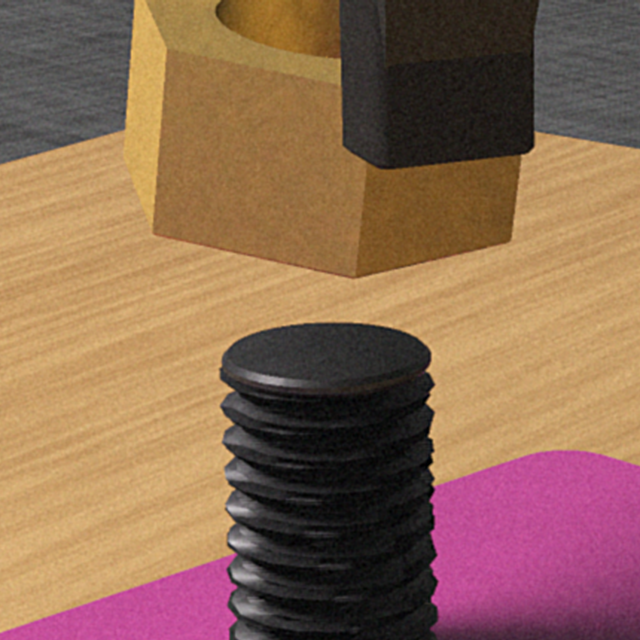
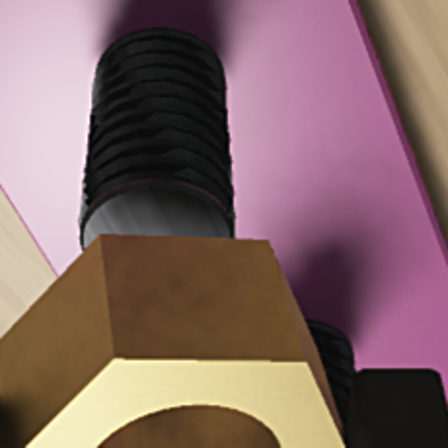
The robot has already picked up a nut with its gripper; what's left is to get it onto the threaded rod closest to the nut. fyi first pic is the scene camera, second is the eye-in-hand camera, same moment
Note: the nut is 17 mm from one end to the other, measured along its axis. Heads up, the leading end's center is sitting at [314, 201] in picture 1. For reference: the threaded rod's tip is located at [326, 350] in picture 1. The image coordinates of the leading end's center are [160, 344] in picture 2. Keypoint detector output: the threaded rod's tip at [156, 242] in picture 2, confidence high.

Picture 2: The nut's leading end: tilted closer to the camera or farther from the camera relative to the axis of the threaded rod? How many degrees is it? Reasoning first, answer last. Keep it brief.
Leading end at [160, 344]
10 mm back along its center line: [172, 418]
If it were straight, that would be at [159, 424]
The difference has a component of 4.5 px closer to the camera
At about 5.97 px/mm, that's 4.5 / 5.97 = 0.8 mm
Its back end leans asin(0.8 / 10) = 5° that way, so its leading end points farther from the camera
Final answer: Farther, 5 degrees

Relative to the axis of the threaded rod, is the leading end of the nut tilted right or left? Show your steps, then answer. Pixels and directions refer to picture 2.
Leading end at [160, 344]
10 mm back along its center line: [172, 418]
If it were straight, that would be at [159, 424]
The difference has a component of 13.3 px right
At about 9.53 px/mm, that's 13.3 / 9.53 = 1.4 mm
Its back end leans asin(1.4 / 10) = 8° that way, so its leading end points left
Final answer: Left

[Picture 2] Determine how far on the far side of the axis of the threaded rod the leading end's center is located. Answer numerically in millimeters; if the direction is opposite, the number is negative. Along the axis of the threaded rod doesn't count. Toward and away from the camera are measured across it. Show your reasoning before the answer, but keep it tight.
Picture 2: leading end at [160, 344], threaded rod at [156, 242]
Picture 1: leading end at [314, 201], threaded rod at [326, 350]
Let g be the gap along the axis, d the offset away from picture 2's camera, and s the offset to the right in picture 2
s ≈ 0.6 mm
In picture 2 it looks 11.1 mm out along the axis: 0.73 g + 0.68 d = 11.1
In picture 1 it looks 13.4 mm out along the axis: 0.96 g - 0.1 d - 0.28 s = 13.4
Solving: g = 14.2 mm, d = 1.0 mm
Final answer: 1.0
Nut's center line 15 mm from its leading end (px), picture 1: [330, 43]
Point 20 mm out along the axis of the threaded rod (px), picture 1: [320, 137]
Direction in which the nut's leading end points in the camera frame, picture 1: [-0.13, 0.91, 0.40]
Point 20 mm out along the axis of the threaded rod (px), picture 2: [154, 382]
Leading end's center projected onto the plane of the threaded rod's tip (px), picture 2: [161, 247]
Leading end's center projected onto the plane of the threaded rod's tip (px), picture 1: [318, 353]
